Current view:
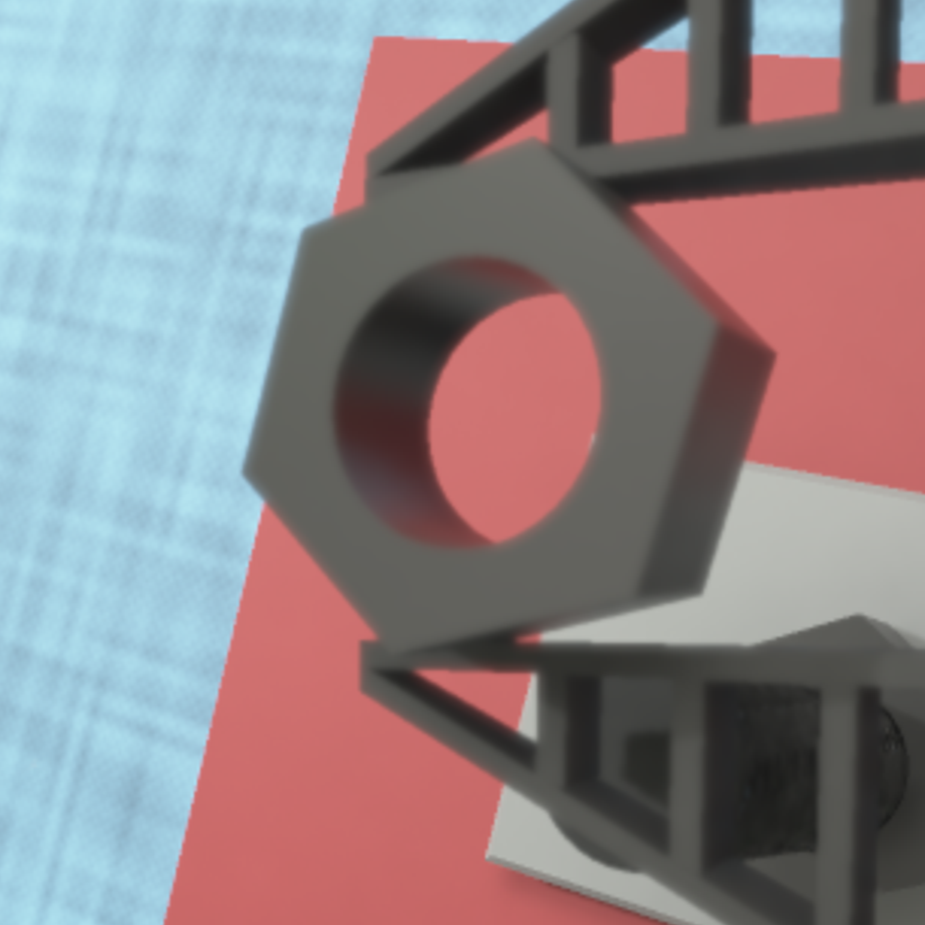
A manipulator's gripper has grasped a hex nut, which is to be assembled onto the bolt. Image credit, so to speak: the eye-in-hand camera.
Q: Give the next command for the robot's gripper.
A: Tilt the hex nut's tail end 5 degrees toward the top of the picture and 4 degrees away from the viewer, pivoting on its leading end. Shift the hex nut 19.9 mm toward the bottom of the picture and 7.4 mm toward the viewer. Then push it straight on.
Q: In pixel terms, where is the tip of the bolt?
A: (637, 761)
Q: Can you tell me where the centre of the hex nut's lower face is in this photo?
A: (546, 424)
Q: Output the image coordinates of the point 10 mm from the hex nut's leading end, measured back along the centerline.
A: (485, 409)
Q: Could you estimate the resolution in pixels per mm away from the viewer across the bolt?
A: 14.1
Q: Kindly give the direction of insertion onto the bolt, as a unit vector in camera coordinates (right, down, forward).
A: [0.52, 0.05, 0.85]
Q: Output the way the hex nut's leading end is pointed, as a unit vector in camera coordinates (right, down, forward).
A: [0.49, -0.05, 0.87]
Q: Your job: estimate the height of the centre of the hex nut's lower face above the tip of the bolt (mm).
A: 12.0
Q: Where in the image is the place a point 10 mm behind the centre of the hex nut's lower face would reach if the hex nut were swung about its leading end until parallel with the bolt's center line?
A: (479, 393)
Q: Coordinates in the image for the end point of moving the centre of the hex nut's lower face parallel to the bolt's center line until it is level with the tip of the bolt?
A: (614, 456)
